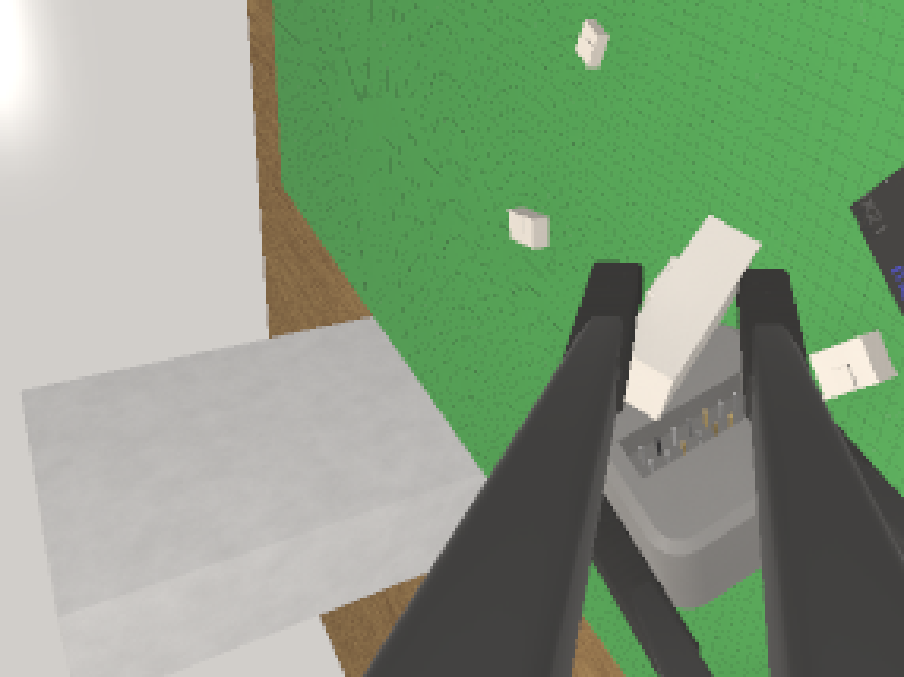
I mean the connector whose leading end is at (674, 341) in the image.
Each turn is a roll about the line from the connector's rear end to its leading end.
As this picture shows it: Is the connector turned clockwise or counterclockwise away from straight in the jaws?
clockwise

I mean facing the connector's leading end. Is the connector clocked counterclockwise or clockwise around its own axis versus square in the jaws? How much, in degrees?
27° counterclockwise

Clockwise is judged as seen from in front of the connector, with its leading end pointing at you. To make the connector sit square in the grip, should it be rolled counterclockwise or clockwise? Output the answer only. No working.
clockwise

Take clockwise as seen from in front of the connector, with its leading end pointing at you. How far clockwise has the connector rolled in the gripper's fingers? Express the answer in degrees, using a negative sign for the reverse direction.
-27

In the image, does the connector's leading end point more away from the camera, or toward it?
away
